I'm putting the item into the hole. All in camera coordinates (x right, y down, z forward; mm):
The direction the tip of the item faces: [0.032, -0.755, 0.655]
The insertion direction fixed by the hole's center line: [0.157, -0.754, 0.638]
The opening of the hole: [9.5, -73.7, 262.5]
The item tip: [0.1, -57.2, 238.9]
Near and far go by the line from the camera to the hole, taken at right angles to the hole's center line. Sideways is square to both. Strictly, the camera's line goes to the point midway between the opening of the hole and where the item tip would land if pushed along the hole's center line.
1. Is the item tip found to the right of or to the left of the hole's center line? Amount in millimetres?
left, 6.2 mm
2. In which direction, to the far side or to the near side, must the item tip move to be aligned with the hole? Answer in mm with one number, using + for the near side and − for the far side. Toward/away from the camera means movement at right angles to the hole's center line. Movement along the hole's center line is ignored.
-6.3
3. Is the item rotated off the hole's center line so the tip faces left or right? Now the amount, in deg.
left, 7°
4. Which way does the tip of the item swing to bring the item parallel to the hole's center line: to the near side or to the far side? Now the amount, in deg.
near side, 2°
